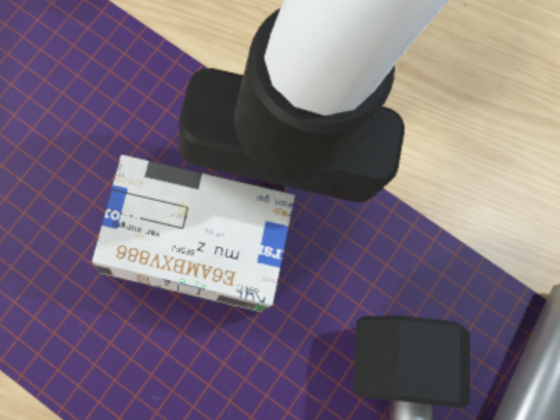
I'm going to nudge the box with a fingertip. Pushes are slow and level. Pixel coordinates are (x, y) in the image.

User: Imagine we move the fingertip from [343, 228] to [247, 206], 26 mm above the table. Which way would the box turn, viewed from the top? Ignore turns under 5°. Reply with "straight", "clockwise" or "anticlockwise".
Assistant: anticlockwise

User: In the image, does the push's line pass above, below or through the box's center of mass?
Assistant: Above it

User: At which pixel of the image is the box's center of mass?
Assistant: [193, 235]

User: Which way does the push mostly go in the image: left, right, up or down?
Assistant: left
